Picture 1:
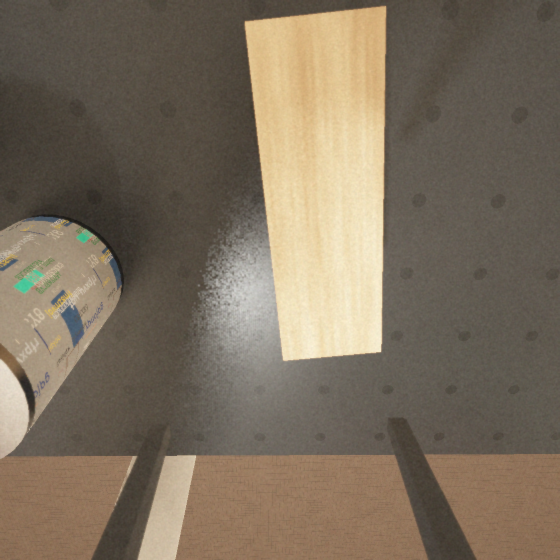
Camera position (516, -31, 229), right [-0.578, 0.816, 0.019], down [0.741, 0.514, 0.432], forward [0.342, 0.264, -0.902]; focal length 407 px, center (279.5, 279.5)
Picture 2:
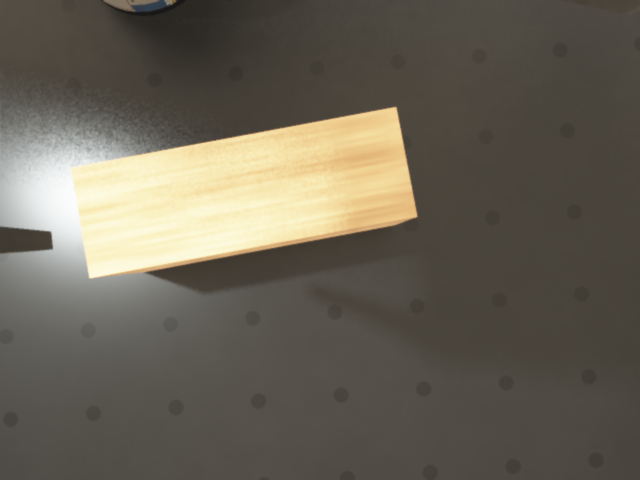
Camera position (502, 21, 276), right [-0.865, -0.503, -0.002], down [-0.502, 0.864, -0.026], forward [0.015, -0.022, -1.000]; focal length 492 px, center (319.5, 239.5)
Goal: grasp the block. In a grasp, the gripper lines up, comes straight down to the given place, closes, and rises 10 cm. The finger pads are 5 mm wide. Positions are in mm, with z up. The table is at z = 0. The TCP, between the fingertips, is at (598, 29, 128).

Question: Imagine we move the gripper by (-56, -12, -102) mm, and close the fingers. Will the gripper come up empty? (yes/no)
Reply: no

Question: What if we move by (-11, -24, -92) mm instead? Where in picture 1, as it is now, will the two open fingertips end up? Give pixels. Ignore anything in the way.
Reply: (178, 257) and (319, 254)

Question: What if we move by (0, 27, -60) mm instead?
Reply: (248, 357) and (397, 353)
